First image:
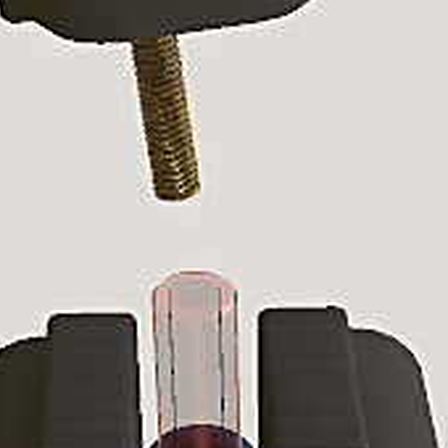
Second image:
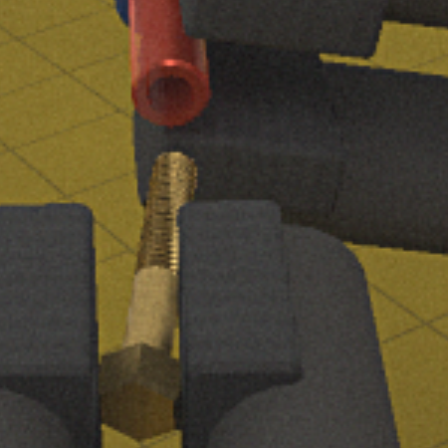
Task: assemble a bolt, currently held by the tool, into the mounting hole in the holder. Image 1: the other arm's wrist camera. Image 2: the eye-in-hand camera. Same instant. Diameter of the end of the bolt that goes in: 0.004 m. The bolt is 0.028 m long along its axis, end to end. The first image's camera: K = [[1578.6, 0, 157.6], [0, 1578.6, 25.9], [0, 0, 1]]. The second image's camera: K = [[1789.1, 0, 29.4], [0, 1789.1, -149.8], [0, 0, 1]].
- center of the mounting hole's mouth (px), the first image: [194, 293]
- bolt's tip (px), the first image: [177, 192]
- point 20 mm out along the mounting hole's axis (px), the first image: [186, 85]
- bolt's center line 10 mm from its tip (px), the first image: [160, 79]
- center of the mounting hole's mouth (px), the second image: [170, 95]
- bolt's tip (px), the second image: [175, 168]
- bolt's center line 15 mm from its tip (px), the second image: [156, 288]
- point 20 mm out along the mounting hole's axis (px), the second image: [179, 227]
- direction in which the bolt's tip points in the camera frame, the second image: [0.17, -0.50, 0.85]
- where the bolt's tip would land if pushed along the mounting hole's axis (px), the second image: [170, 105]
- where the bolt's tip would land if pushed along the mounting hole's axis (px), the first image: [182, 294]
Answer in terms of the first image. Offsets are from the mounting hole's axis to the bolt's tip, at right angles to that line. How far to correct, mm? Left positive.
-1 mm
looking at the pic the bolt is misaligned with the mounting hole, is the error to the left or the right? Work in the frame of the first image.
to the left
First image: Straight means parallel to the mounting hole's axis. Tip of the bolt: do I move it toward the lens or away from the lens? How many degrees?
Away from the lens, 7°
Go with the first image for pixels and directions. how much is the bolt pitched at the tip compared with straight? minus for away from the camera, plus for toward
+7°
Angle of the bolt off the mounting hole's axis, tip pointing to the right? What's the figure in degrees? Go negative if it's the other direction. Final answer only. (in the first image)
6
